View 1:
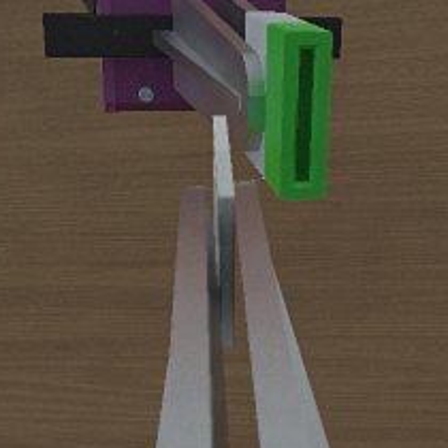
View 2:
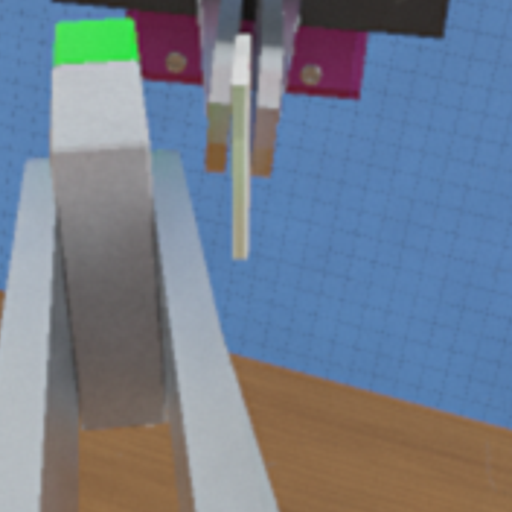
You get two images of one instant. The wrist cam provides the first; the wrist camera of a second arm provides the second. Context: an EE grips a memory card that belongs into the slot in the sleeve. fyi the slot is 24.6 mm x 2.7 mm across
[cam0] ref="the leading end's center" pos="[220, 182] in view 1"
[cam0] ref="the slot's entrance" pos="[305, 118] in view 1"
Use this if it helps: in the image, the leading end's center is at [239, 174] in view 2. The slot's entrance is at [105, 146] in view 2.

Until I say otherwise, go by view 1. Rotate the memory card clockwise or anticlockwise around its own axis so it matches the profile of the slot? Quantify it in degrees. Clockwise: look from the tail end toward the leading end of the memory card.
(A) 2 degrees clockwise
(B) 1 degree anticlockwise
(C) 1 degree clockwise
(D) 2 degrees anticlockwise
A
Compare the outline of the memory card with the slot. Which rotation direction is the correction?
Clockwise
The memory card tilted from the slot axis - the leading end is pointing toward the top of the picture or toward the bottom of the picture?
up
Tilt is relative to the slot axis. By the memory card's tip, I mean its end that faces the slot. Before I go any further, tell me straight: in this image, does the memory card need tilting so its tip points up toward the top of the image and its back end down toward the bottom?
No
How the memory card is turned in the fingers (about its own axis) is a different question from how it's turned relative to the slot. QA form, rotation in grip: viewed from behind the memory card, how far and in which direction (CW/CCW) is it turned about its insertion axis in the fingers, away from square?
5° CW
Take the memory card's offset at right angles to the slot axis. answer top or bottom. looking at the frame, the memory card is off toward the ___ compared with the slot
bottom
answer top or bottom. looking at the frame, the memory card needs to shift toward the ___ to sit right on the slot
top
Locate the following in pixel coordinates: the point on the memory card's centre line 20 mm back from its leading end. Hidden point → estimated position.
[224, 235]
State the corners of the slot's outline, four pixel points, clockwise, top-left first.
[300, 49], [315, 49], [310, 183], [296, 183]
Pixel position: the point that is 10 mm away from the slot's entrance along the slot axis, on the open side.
[320, 130]
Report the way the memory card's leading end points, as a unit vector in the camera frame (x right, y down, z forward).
[-0.13, -0.48, 0.87]
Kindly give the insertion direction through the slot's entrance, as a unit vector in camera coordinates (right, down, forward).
[-0.27, -0.36, 0.90]
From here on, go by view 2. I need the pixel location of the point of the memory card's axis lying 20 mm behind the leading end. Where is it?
[242, 132]
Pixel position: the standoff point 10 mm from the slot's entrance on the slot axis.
[103, 115]
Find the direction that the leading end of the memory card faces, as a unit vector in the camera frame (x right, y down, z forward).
[-0.02, 0.40, -0.92]
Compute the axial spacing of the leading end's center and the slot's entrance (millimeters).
8.7
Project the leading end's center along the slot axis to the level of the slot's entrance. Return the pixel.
[248, 203]
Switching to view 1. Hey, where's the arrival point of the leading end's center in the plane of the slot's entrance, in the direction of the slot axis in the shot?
[212, 169]
